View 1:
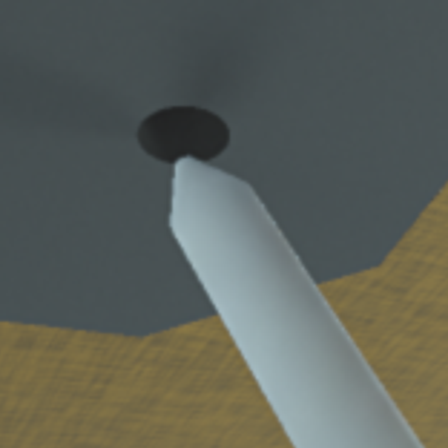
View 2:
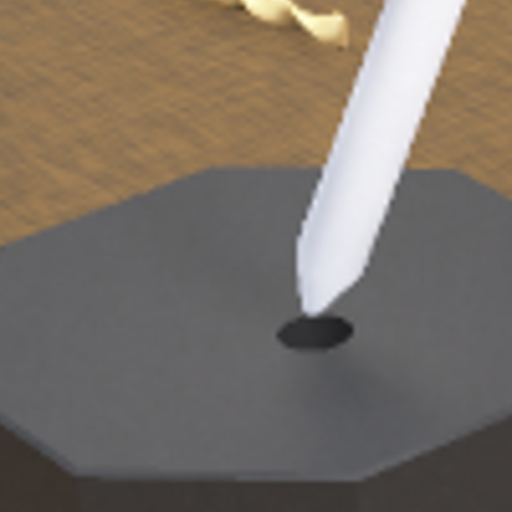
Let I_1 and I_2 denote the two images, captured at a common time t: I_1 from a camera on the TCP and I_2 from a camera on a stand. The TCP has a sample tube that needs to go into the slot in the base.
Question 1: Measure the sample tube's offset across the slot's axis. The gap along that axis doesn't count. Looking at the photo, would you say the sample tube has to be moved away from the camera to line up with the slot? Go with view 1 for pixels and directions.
No
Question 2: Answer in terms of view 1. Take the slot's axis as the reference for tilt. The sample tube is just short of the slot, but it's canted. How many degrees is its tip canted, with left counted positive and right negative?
+21°
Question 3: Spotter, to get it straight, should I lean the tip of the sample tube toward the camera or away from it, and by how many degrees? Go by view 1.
Toward the camera, 9°
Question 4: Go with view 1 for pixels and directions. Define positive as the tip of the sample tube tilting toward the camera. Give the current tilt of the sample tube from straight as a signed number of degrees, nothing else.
-9
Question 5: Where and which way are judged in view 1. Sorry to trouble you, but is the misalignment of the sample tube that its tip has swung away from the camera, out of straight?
Yes
